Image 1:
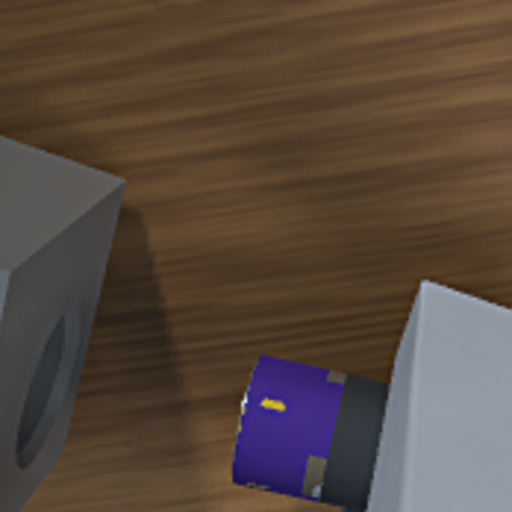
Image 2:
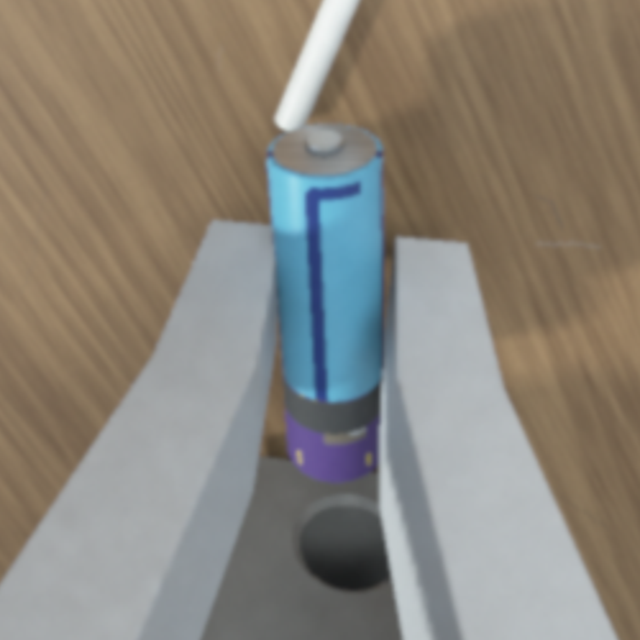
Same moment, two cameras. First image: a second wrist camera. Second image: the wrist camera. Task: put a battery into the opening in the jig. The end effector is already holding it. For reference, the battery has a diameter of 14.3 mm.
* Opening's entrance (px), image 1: (49, 387)
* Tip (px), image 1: (245, 418)
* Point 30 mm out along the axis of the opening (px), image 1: (325, 473)
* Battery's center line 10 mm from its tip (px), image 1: (337, 439)
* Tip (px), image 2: (336, 445)
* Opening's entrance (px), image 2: (349, 541)
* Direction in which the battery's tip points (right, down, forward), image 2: [0.06, 0.89, 0.46]
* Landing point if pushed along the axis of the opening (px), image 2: (327, 538)
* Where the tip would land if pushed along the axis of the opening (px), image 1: (55, 358)

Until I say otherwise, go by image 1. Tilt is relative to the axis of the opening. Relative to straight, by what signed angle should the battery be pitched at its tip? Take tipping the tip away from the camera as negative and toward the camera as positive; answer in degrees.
+2°

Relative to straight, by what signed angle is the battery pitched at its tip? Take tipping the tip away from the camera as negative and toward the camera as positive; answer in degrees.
-2°

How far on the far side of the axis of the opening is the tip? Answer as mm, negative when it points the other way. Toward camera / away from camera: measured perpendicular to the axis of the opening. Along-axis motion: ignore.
-2

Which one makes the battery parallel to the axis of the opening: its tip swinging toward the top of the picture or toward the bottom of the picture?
Up

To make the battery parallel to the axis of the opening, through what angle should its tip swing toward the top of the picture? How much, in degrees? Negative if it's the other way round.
5

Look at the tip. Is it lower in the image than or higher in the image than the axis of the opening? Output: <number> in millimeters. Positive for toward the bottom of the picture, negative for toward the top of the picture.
-3

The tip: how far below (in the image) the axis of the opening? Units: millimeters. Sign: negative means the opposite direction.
-3
